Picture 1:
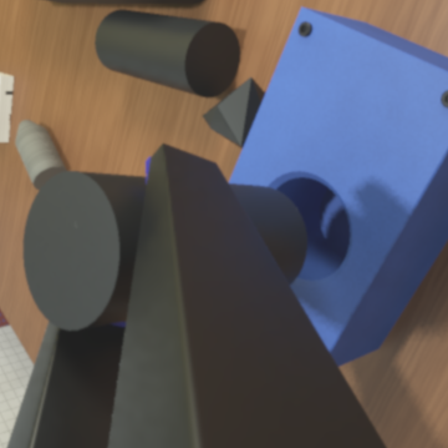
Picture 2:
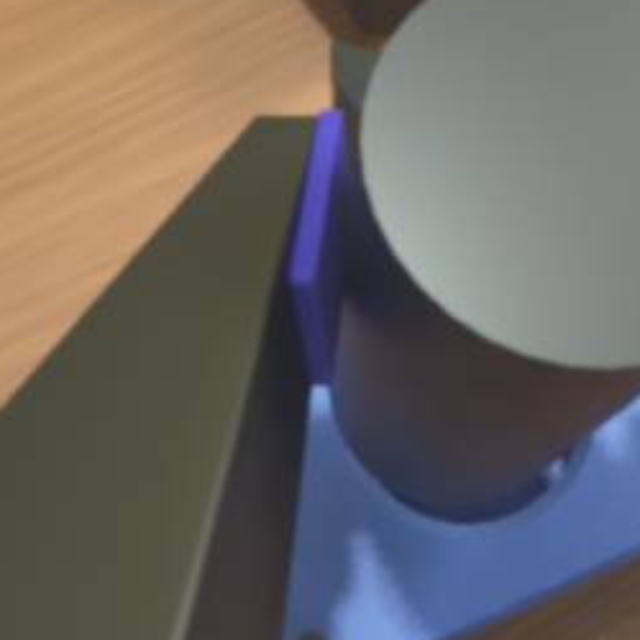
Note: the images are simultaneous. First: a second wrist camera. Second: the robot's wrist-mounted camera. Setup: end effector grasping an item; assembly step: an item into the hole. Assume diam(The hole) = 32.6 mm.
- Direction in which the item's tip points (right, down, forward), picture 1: [0.69, 0.08, 0.72]
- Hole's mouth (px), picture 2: (467, 403)
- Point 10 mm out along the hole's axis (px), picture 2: (465, 387)
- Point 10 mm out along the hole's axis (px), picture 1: (279, 232)
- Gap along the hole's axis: 19.3 mm
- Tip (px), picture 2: (454, 376)
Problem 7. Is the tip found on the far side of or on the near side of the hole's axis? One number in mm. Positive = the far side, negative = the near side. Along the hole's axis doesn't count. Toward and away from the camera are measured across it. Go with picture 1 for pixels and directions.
0.8
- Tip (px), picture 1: (258, 239)
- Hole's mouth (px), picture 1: (300, 229)
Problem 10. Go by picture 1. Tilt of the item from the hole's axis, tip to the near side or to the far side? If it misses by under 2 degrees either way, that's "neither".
Far side
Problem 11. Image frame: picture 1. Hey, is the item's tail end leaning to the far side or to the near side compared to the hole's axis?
Near side
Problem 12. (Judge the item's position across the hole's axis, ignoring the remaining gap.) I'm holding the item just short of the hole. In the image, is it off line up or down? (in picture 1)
down
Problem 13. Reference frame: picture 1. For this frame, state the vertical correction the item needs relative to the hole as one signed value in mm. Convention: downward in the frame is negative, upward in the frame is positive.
+1.1 mm
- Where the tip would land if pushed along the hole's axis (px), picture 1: (298, 232)
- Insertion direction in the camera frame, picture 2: [0.00, 0.41, 0.91]
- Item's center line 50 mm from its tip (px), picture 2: (532, 241)
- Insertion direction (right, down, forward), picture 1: [0.78, -0.02, 0.62]
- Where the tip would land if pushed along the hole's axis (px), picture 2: (459, 408)
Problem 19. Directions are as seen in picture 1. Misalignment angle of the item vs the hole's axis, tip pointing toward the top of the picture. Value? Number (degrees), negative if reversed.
-4
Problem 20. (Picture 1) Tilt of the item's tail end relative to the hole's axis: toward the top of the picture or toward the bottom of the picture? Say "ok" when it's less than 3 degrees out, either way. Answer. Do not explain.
Up
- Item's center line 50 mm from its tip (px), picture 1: (136, 245)
